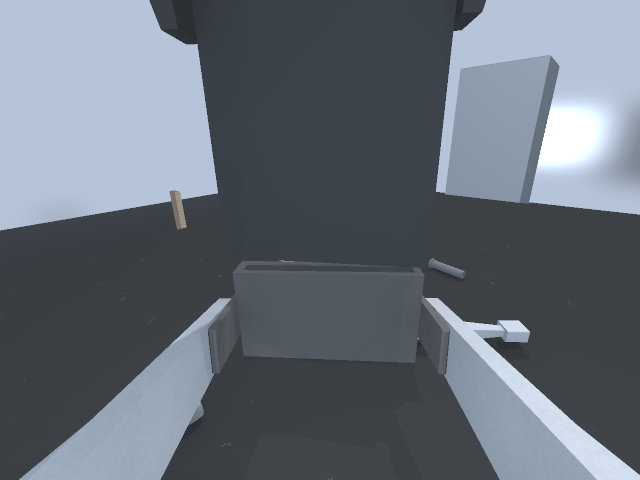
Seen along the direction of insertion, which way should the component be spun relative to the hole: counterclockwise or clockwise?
It should be spun counterclockwise.

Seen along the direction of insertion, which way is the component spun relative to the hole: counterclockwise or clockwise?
It's spun clockwise.

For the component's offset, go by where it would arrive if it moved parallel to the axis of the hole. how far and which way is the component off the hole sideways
1 mm left

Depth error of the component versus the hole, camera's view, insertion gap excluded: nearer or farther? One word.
nearer

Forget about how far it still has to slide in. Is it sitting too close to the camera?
Yes

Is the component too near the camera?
Yes
